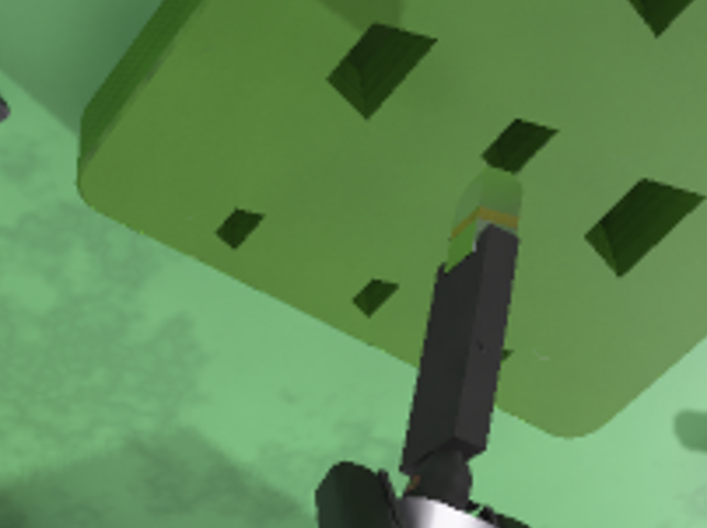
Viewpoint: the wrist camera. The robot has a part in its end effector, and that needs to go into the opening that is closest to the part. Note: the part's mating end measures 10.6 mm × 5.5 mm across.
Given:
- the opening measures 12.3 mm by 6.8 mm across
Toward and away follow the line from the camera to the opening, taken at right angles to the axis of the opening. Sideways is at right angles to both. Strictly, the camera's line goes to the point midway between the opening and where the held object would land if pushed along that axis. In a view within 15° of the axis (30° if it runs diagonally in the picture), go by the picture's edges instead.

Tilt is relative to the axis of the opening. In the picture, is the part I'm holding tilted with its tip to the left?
No

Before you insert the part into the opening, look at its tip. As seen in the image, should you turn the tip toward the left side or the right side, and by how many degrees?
The left side, 18.2 degrees

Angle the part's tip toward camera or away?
away

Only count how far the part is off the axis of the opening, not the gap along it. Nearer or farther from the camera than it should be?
nearer

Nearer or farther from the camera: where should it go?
farther
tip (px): (489, 178)
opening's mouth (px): (515, 147)
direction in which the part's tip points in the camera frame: [0.26, -0.85, 0.46]
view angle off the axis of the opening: 38.3°
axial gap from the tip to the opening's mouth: 13 mm
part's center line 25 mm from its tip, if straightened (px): (518, 296)
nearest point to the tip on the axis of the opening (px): (529, 200)
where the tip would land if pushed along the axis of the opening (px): (476, 125)
